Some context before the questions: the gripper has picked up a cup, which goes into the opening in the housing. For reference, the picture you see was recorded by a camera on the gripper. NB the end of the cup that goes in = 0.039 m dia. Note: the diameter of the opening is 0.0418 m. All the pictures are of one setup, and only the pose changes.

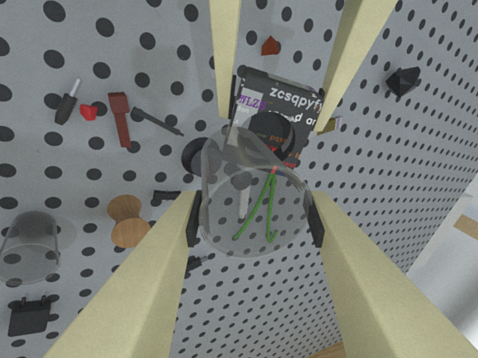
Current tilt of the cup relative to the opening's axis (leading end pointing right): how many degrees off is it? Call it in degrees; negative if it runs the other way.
-13
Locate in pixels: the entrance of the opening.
(266, 140)
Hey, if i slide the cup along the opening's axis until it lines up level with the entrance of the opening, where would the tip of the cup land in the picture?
(234, 138)
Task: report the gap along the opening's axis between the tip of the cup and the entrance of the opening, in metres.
0.0303 m

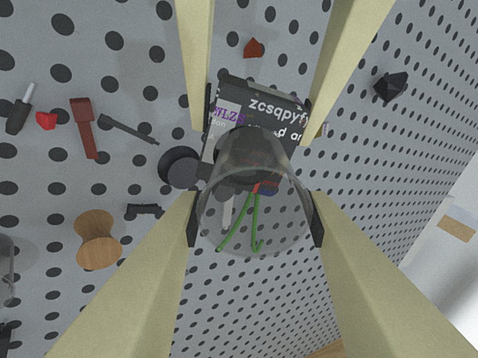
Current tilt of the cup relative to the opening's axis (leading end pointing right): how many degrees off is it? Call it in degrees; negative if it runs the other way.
+2
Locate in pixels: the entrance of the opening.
(246, 157)
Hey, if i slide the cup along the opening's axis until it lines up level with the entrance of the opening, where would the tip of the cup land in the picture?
(251, 154)
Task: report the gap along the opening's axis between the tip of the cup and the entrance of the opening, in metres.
0.0024 m

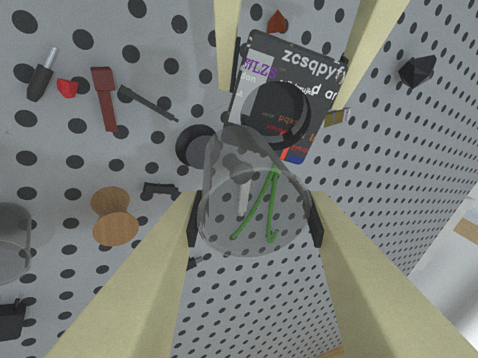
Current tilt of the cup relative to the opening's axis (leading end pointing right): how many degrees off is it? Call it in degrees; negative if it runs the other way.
-9
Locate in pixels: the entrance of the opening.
(275, 118)
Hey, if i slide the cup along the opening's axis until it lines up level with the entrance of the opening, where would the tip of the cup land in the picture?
(236, 151)
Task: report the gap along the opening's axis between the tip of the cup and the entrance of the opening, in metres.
0.0058 m

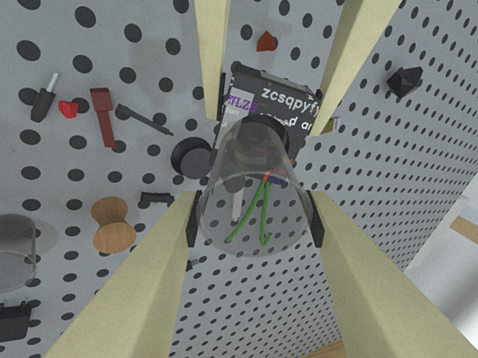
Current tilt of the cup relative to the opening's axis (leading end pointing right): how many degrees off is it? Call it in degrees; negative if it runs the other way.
0
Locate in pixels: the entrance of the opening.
(257, 145)
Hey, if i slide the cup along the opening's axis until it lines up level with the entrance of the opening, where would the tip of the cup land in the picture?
(250, 144)
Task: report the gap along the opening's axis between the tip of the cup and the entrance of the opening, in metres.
0.0124 m

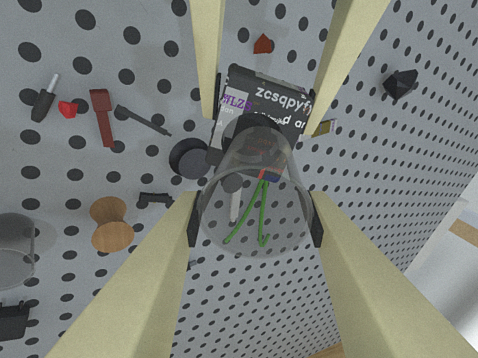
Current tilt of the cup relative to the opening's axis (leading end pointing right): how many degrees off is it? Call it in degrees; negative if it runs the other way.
+5
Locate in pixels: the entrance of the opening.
(252, 143)
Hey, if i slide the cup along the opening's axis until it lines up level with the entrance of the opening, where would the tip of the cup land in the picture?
(258, 145)
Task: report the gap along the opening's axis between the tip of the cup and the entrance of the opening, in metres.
0.0166 m

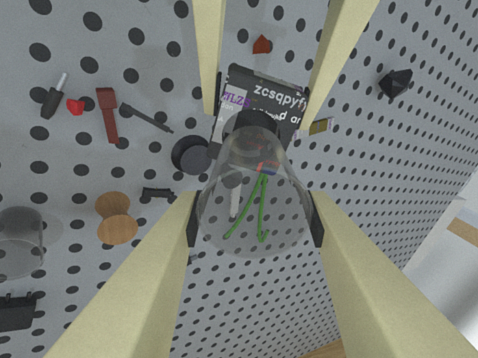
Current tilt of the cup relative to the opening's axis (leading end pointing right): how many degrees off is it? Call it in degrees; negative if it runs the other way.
0
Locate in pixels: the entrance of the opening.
(250, 138)
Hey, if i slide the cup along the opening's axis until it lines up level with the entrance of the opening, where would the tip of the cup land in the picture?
(250, 138)
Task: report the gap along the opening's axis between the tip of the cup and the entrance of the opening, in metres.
0.0294 m

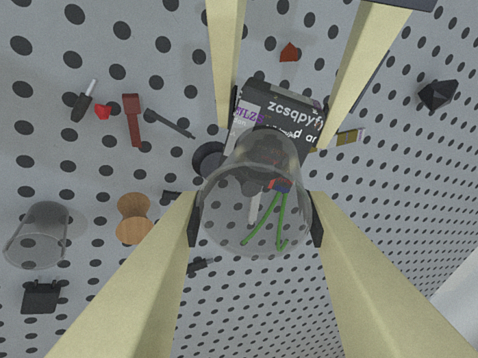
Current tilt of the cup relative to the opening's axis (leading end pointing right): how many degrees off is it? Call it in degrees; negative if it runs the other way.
+2
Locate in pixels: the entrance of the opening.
(263, 154)
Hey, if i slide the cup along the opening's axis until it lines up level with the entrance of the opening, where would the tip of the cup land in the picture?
(267, 148)
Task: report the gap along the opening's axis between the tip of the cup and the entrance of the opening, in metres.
0.0176 m

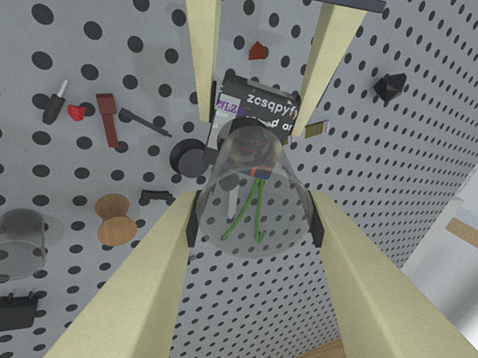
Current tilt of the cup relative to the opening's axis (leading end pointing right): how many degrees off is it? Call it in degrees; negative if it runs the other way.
0
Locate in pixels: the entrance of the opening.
(244, 144)
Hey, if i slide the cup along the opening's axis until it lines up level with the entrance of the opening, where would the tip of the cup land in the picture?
(250, 135)
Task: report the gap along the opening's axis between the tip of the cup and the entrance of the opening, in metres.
0.0347 m
